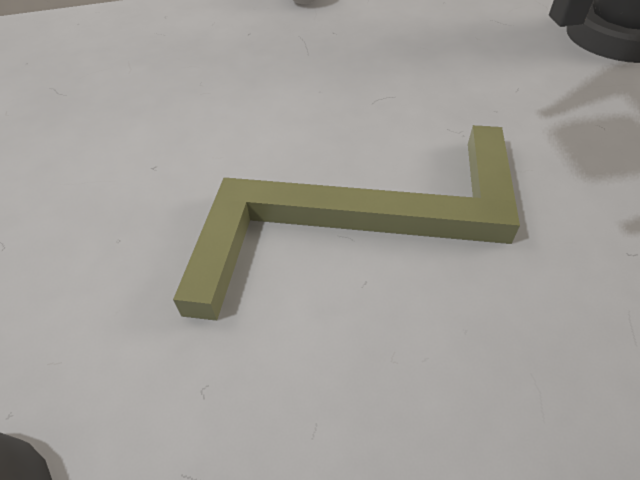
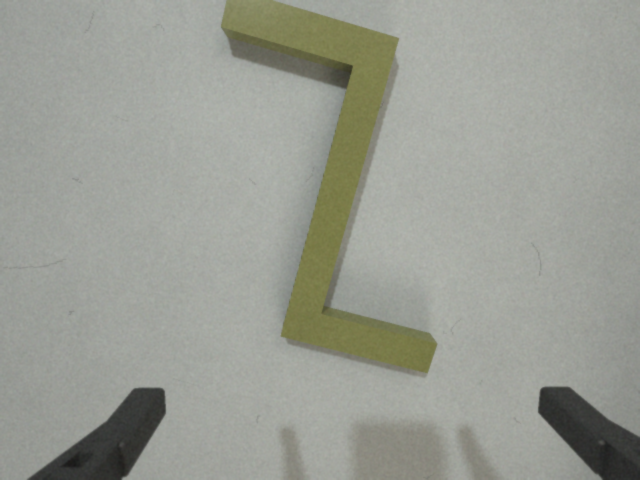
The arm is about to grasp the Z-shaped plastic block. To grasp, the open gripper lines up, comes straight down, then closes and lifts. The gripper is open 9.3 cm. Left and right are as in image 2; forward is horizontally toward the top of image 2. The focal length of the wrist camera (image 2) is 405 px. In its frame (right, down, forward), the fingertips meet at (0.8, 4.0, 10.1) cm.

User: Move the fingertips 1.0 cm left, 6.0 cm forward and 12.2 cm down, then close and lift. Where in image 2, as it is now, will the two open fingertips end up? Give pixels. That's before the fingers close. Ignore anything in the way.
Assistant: (223, 165) and (401, 166)

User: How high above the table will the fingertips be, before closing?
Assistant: 1.0 cm

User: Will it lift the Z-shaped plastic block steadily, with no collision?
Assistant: Yes.

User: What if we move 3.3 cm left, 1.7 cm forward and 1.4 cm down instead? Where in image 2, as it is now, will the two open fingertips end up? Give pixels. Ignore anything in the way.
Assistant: (61, 317) and (398, 317)

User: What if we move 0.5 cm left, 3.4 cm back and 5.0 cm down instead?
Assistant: (206, 411) and (447, 410)

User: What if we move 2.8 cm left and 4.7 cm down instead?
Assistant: (134, 329) and (391, 329)

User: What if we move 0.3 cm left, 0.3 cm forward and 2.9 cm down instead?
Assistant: (188, 342) and (479, 342)

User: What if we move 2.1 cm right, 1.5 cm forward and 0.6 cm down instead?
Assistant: (254, 336) and (612, 335)
